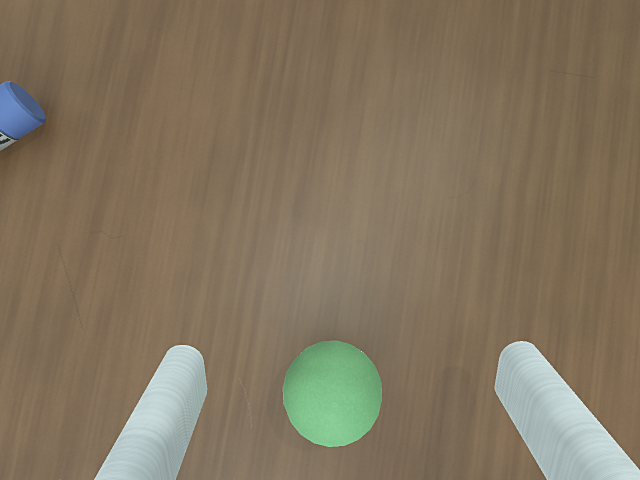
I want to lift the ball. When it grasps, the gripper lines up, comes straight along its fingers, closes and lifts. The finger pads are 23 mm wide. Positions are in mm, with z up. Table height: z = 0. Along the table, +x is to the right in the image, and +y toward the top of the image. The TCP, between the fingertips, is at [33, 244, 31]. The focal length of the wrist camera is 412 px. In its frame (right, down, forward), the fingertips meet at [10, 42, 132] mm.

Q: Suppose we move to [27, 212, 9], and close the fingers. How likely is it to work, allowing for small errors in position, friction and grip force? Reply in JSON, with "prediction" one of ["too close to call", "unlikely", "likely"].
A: {"prediction": "unlikely"}
